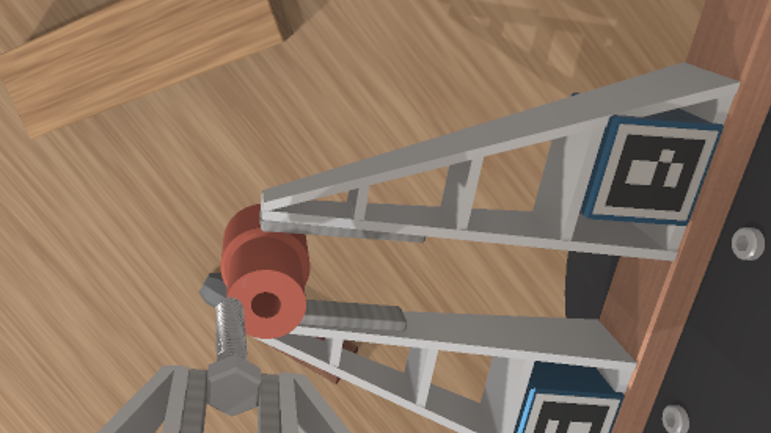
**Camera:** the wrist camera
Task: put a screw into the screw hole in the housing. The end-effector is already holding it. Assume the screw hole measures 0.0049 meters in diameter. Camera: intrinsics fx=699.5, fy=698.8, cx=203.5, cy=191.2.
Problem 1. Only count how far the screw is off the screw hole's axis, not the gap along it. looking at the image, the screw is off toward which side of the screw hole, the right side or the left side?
the left side
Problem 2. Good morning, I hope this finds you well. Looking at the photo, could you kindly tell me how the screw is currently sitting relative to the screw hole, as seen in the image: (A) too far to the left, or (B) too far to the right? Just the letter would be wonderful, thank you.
A
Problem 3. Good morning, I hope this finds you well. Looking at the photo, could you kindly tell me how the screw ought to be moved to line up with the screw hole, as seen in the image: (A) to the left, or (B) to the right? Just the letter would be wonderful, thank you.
B
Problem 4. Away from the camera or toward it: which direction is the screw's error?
Toward the camera.
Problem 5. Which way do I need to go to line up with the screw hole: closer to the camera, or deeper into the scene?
Deeper into the scene.
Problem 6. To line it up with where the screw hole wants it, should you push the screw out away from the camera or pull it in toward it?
Push out
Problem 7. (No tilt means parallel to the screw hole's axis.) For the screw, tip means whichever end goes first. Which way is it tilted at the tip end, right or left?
left
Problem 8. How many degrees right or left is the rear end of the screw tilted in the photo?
4° right.
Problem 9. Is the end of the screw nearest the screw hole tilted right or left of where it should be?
left
